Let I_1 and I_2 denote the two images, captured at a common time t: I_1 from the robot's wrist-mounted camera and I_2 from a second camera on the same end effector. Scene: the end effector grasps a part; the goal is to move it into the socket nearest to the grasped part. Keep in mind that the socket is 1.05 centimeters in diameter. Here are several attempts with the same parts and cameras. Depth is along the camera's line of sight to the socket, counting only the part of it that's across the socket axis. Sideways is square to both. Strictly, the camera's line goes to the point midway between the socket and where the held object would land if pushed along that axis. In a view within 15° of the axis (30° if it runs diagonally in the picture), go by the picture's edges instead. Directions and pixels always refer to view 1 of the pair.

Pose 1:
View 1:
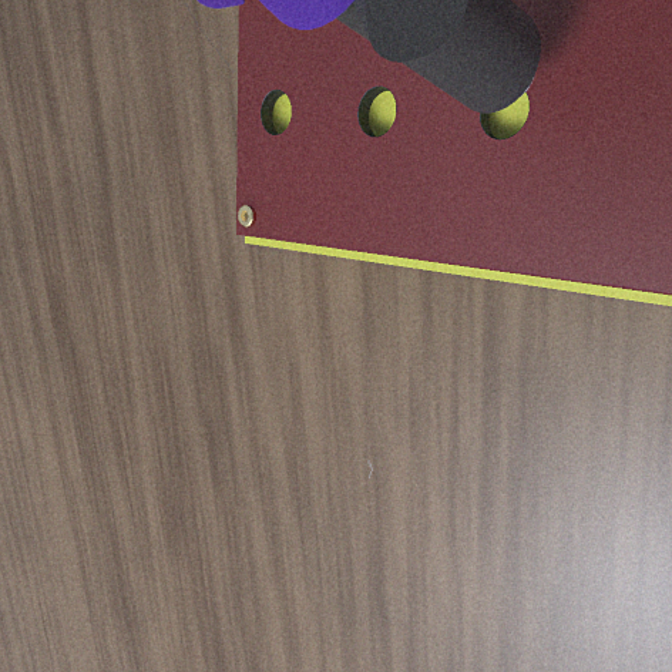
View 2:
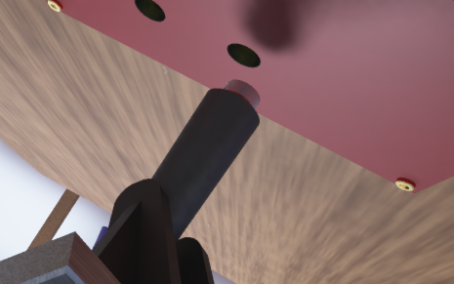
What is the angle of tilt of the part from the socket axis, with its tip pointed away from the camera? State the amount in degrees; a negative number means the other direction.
-5
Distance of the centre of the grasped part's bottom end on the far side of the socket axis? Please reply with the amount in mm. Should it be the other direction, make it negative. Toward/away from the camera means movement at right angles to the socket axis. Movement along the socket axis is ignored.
-3.4
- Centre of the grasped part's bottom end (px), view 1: (510, 73)
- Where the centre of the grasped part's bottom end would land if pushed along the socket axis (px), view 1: (533, 87)
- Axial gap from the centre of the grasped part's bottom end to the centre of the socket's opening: 12.2 mm

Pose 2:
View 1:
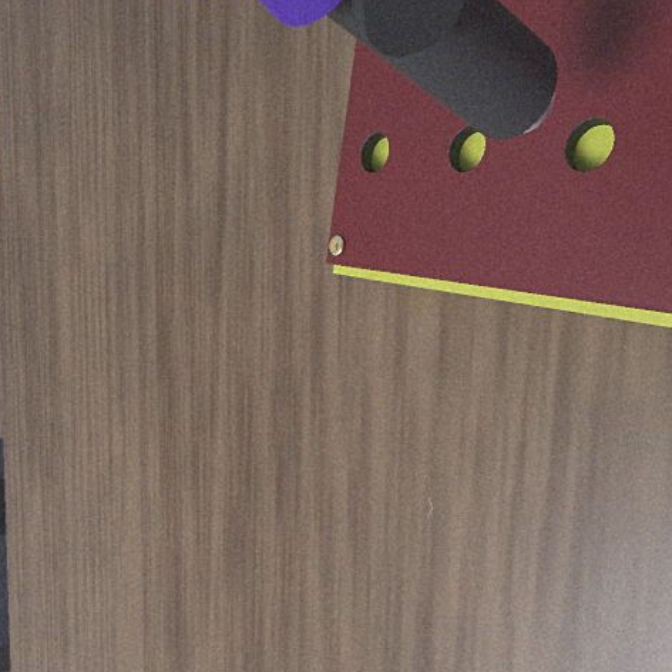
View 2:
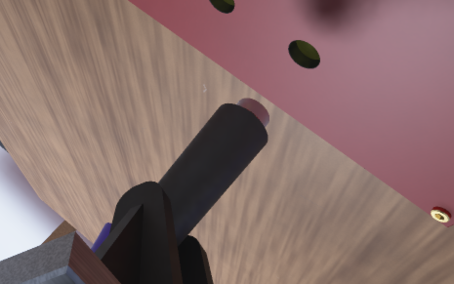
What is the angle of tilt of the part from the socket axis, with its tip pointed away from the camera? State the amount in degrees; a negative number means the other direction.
0
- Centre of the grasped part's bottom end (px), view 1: (528, 104)
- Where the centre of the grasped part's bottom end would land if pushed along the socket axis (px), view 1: (588, 145)
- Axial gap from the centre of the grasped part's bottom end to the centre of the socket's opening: 26.1 mm

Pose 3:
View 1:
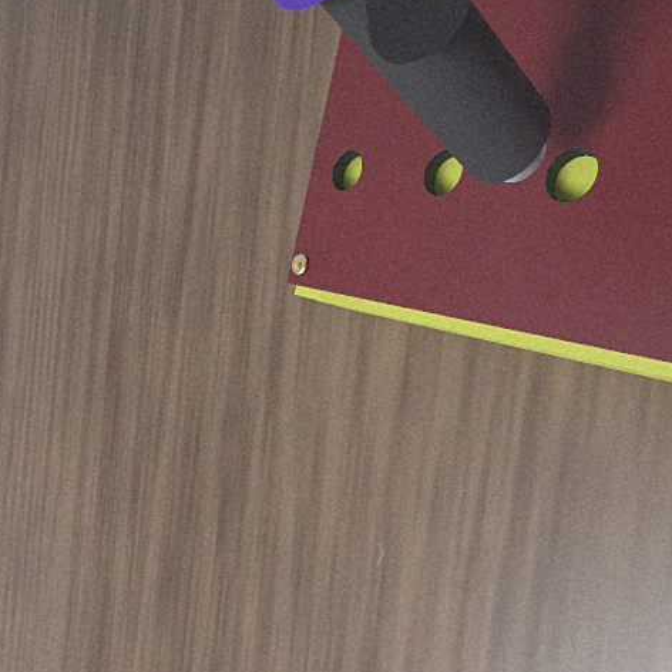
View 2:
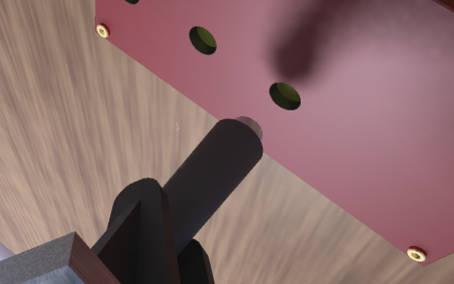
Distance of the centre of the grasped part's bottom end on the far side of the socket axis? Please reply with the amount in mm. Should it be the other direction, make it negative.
0.7
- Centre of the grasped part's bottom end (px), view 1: (519, 156)
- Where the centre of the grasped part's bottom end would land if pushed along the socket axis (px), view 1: (556, 187)
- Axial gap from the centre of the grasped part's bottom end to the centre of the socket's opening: 16.4 mm

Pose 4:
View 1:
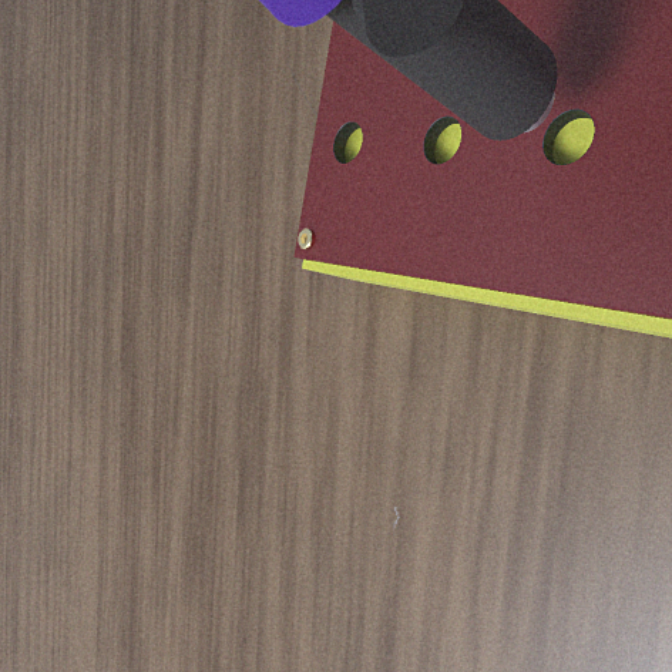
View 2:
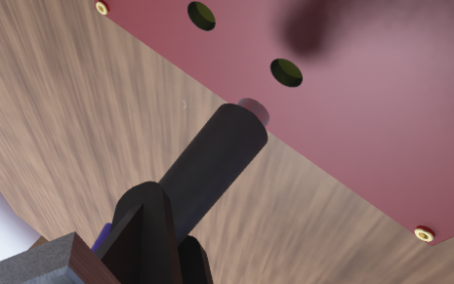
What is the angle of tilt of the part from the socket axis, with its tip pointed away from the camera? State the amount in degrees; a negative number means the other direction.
0
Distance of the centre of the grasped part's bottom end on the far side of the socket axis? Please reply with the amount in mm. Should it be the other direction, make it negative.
0.0
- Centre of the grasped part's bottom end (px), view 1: (528, 104)
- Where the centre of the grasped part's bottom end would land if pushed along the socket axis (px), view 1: (568, 137)
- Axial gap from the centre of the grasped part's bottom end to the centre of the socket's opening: 17.5 mm

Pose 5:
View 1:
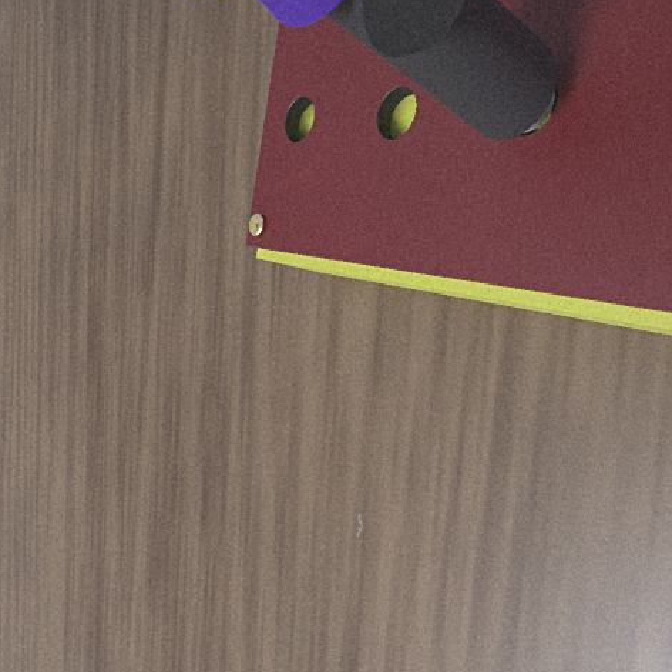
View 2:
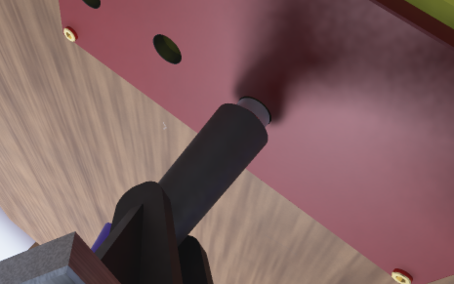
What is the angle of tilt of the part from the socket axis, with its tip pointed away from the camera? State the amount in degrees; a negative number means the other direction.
0
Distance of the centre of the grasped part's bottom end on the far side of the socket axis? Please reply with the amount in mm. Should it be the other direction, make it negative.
0.0
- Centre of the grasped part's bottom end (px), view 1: (528, 104)
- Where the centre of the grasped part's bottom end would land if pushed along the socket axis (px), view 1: (528, 104)
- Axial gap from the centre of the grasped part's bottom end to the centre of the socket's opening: 0.1 mm

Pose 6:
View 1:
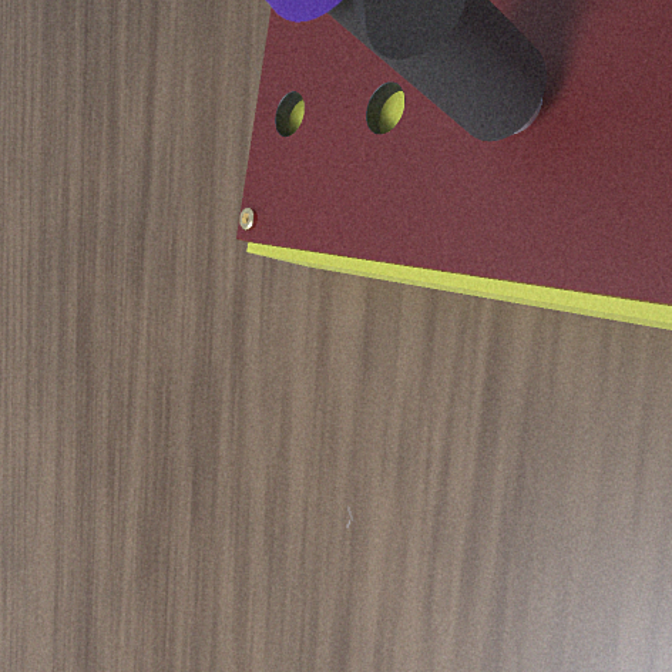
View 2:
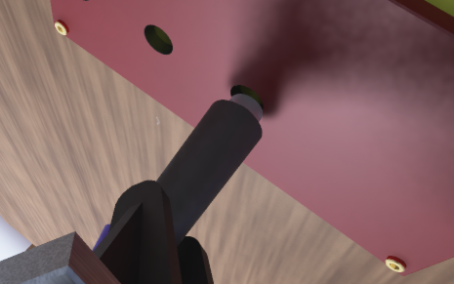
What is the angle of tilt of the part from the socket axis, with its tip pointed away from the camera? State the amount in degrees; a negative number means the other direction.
1
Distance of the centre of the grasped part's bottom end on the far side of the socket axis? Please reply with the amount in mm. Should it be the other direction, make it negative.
-1.8
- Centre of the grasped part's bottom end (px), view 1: (516, 106)
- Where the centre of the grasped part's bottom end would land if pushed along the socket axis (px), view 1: (518, 108)
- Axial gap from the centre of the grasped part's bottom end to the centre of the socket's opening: 0.9 mm
